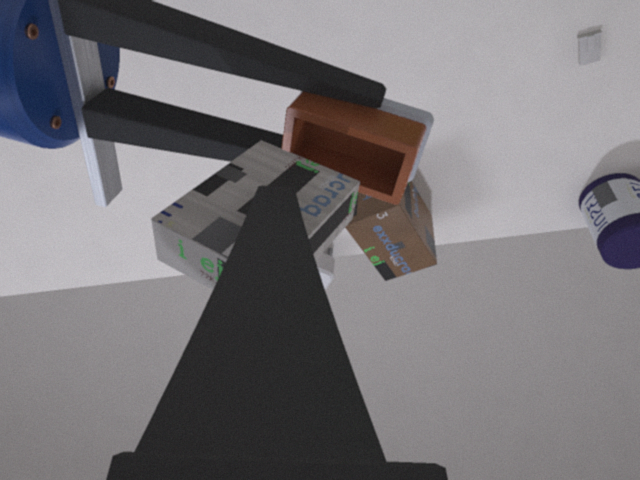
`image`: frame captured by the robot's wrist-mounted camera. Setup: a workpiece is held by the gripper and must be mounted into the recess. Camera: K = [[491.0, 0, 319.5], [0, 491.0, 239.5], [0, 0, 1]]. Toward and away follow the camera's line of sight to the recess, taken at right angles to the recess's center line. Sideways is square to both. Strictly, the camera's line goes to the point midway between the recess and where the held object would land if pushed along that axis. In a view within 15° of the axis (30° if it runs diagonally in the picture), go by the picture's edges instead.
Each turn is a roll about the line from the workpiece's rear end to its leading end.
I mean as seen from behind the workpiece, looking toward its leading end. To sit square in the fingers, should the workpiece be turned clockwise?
yes
